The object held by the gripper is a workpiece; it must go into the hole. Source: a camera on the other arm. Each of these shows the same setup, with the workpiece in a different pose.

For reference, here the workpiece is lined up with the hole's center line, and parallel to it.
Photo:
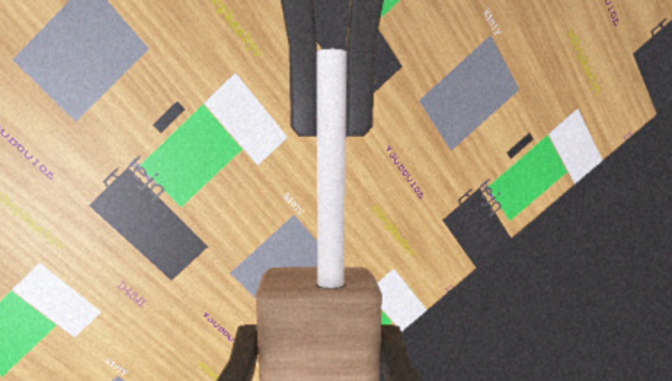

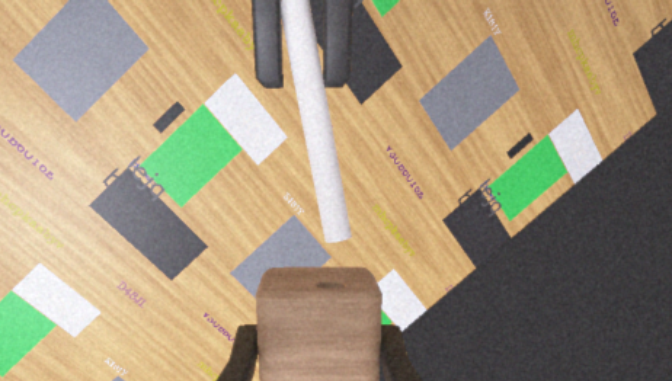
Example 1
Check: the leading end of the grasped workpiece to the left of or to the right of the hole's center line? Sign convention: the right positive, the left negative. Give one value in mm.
1.8

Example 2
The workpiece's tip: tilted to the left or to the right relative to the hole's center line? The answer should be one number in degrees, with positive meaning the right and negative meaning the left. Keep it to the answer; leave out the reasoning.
11.2

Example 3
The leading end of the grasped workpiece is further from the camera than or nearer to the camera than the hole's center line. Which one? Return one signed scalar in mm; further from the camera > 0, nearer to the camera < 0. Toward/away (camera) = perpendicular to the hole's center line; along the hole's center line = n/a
1.1
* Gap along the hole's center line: 11.1 mm

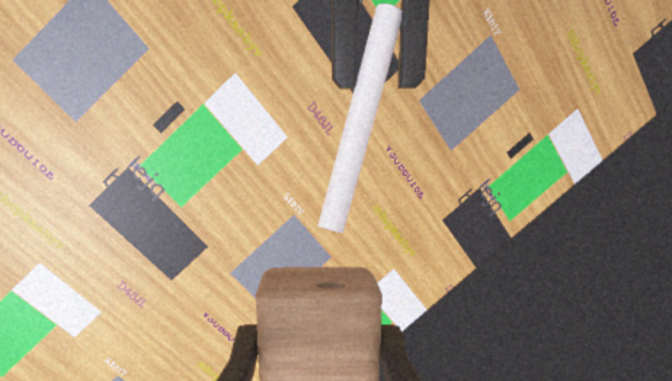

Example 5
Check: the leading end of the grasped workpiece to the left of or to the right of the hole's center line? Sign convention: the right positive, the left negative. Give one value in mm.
-0.2

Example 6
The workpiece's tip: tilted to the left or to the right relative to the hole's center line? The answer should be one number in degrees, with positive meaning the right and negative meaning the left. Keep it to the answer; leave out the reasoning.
-15.3

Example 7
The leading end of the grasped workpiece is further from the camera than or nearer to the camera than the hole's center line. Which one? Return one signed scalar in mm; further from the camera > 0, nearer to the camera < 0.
5.1
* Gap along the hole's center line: 12.8 mm

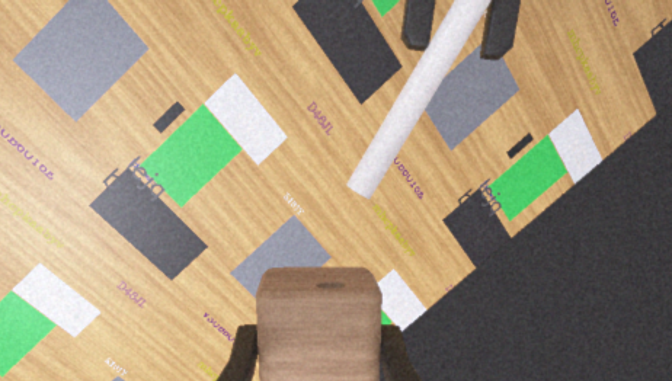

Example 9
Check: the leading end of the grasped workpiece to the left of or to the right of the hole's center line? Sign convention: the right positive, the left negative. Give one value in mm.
6.3

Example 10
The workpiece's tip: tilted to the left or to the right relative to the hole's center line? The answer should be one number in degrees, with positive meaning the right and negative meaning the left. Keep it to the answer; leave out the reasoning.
-30.8

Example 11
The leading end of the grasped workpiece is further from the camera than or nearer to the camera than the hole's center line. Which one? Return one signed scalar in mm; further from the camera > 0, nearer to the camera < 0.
1.5
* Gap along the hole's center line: 22.2 mm

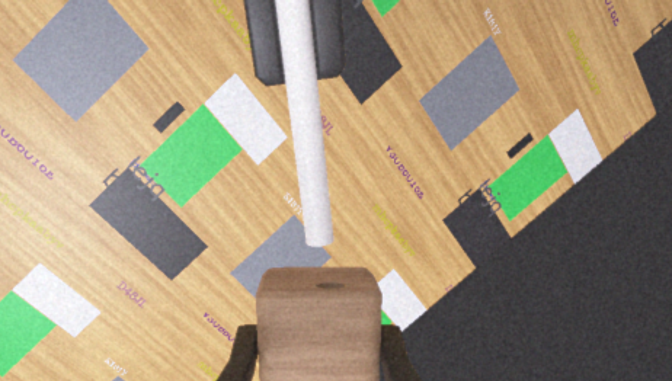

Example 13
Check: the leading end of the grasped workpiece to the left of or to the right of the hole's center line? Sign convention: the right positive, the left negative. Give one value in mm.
-2.6

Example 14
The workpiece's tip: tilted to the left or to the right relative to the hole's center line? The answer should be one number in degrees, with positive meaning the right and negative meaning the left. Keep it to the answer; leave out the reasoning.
6.1

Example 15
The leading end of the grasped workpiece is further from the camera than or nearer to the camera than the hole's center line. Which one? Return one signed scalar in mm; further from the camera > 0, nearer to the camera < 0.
-3.1
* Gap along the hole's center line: 11.2 mm
